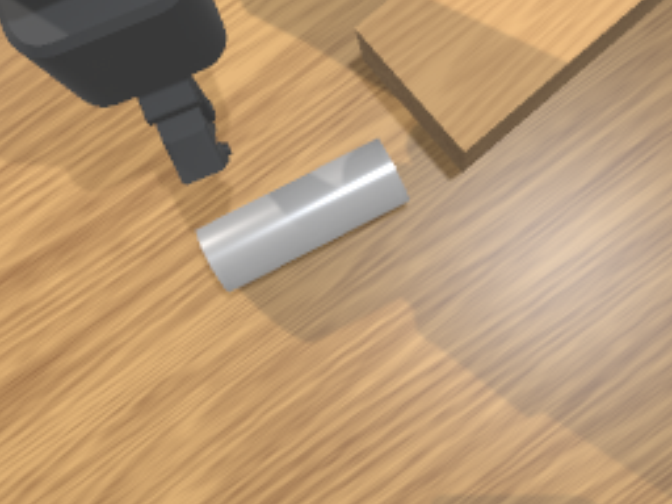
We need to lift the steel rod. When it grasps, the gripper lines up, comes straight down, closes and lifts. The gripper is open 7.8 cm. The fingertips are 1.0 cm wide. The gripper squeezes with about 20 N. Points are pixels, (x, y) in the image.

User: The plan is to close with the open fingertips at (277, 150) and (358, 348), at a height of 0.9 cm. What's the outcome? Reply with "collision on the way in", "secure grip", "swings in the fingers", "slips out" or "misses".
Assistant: secure grip
